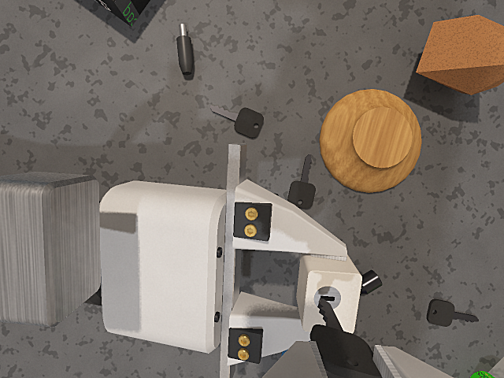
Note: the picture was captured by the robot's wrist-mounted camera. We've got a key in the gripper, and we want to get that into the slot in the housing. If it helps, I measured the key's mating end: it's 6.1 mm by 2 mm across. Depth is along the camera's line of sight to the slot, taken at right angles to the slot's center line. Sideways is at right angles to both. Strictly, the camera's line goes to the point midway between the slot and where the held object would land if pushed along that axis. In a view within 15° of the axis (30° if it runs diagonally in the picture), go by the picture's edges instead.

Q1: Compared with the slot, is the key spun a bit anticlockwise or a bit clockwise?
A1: clockwise

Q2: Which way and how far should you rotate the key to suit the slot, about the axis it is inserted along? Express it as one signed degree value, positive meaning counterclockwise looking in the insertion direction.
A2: +13°

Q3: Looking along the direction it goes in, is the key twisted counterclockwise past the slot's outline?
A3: No.

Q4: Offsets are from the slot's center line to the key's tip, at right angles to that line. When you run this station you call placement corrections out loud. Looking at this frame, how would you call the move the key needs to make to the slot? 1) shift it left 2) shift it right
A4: 2

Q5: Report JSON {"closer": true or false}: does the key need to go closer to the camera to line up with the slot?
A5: {"closer": false}

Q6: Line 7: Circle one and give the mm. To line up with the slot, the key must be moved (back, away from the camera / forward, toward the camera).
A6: Back, away from the camera, 3 mm

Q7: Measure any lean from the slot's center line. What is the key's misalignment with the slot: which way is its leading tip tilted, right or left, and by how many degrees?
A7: Left, 3 degrees

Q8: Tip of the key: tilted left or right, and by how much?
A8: Left by 3°

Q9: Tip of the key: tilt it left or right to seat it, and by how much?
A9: Right by 3°

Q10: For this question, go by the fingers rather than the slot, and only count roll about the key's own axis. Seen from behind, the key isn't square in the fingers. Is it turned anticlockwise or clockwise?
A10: clockwise

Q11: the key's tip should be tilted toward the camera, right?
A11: yes
